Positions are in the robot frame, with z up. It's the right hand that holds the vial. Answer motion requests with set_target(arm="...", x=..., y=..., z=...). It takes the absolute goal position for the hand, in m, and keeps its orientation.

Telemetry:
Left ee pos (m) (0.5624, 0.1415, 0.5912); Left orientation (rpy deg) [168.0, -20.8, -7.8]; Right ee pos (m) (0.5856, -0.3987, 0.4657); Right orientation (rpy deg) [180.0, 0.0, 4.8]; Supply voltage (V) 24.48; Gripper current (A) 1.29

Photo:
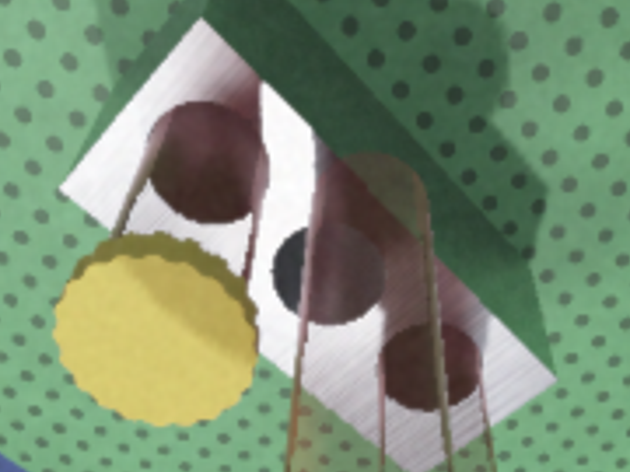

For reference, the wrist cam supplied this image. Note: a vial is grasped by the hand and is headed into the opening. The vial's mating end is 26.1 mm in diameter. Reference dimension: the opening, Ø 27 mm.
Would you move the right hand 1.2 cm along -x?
set_target(arm="right", x=0.5736, y=-0.3987, z=0.4657)
